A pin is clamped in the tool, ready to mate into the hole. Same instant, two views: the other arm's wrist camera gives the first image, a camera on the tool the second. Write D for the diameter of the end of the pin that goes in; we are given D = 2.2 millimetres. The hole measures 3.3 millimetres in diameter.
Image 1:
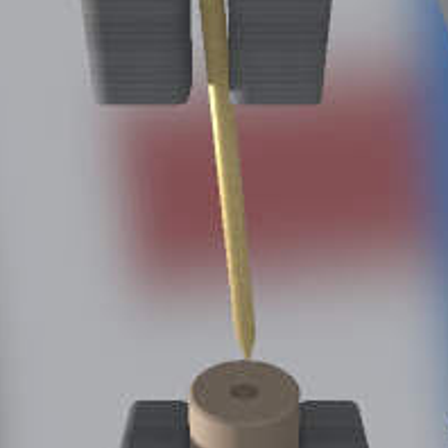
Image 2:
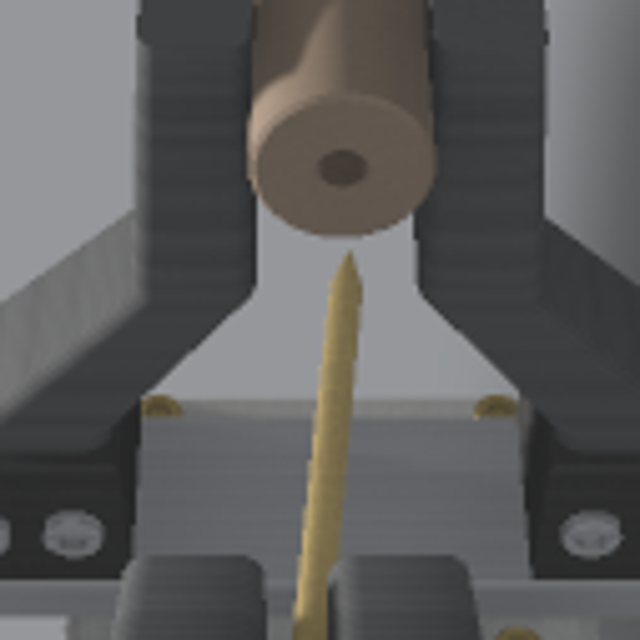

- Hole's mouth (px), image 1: [244, 389]
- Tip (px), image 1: [248, 360]
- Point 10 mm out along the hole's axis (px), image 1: [244, 314]
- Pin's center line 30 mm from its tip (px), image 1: [221, 97]
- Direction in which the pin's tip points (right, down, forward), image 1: [0.08, 0.84, 0.54]
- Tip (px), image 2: [349, 252]
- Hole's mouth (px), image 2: [342, 171]
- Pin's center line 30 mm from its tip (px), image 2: [314, 609]
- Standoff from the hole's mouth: 5.7 mm
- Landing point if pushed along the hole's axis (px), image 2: [348, 199]
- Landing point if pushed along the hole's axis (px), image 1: [248, 402]
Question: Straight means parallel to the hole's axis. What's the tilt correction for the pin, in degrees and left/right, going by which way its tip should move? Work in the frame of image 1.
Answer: 5° left
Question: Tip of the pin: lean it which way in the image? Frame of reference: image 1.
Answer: Left
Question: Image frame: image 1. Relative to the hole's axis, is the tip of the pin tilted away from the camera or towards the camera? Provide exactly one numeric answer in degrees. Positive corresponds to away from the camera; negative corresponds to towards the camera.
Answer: 3
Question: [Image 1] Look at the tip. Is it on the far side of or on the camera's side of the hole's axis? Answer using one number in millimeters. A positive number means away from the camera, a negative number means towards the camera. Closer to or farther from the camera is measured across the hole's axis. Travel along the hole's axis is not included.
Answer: -2.5
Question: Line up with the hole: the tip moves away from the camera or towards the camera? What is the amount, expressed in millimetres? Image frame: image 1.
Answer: Away, 2.5 mm
